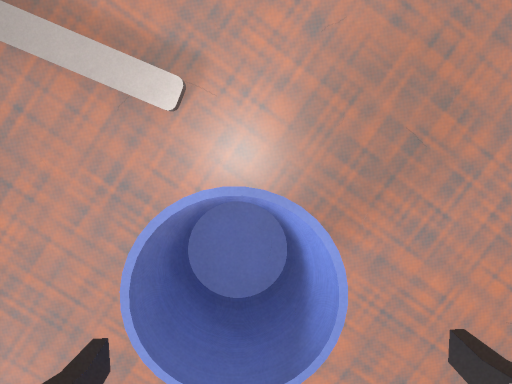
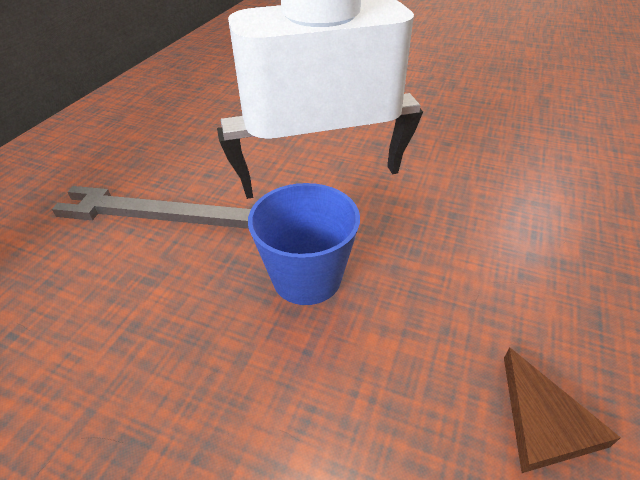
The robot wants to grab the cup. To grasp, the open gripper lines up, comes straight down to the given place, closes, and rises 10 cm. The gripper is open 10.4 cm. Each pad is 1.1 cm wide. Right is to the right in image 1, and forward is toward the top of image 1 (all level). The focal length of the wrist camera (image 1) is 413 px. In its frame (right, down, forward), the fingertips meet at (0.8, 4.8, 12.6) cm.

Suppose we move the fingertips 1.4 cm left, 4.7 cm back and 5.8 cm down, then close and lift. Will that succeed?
No.
